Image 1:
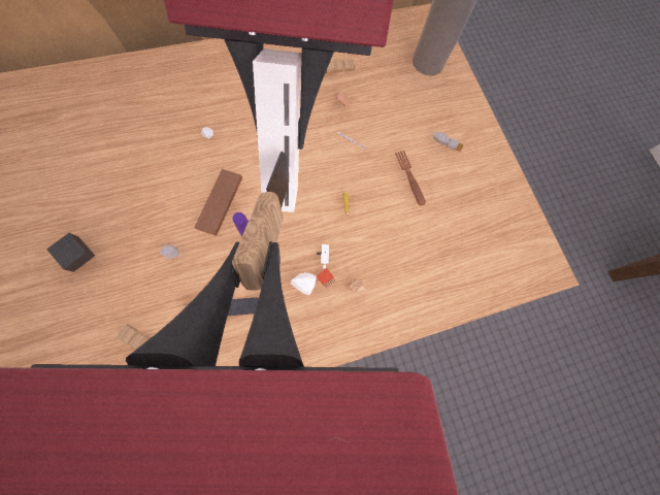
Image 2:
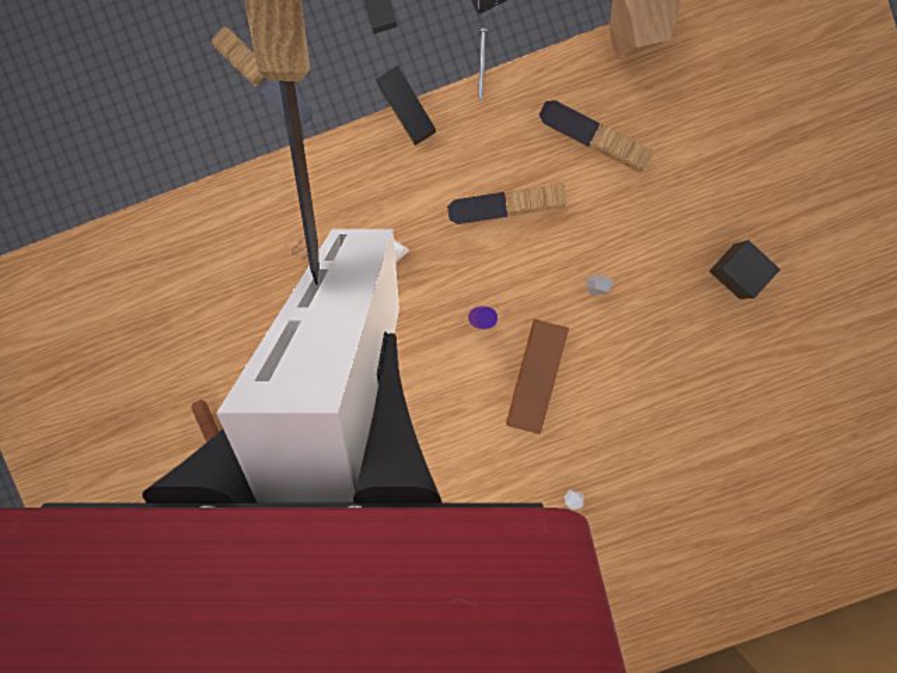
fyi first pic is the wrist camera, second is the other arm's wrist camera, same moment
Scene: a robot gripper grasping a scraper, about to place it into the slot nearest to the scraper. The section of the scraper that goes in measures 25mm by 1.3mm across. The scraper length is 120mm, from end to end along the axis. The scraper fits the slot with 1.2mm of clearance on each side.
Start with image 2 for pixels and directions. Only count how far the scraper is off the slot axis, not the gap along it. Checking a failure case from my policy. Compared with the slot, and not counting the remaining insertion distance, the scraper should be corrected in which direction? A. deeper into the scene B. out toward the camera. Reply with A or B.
B

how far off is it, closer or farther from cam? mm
farther, 6.2 mm

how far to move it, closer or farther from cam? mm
closer, 6.2 mm

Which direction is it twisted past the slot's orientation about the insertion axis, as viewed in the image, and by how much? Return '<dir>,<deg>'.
counterclockwise,12

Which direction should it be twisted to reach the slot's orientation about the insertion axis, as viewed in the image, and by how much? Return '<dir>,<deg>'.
clockwise,12

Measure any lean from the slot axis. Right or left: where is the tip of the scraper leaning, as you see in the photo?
left

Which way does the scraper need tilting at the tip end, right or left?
Right

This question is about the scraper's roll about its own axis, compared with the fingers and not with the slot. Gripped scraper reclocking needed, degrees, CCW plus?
-7°

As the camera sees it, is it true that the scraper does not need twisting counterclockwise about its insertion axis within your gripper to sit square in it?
Yes

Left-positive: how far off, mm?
-2.1 mm
